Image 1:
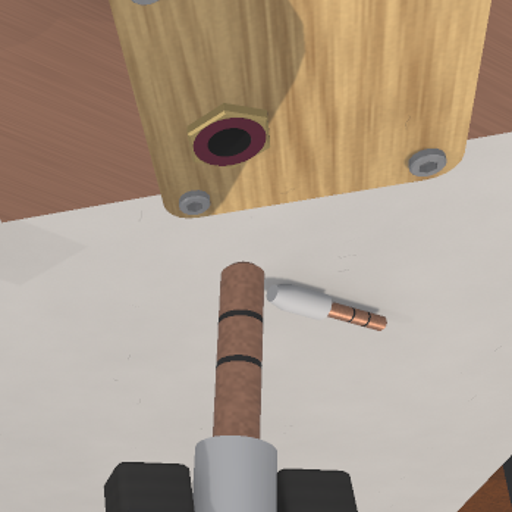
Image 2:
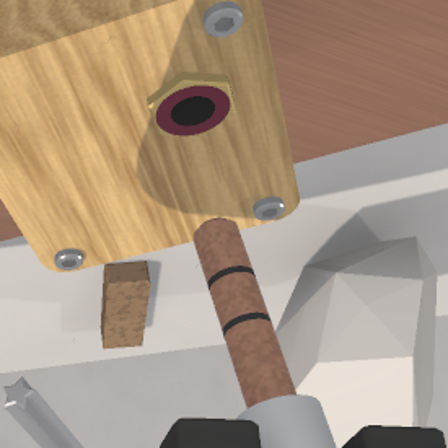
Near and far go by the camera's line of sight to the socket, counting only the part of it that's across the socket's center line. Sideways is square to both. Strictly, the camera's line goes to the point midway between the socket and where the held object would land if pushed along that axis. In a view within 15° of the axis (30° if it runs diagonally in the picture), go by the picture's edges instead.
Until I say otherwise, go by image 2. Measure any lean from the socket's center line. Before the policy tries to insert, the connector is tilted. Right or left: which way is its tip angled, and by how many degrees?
Left, 6 degrees

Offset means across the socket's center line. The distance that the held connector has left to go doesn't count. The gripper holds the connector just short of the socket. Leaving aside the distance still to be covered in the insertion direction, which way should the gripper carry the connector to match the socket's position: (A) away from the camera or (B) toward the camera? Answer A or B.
A

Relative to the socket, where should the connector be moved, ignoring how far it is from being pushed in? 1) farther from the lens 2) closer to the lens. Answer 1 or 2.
1

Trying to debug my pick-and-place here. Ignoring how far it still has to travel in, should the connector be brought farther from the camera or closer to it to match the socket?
Farther
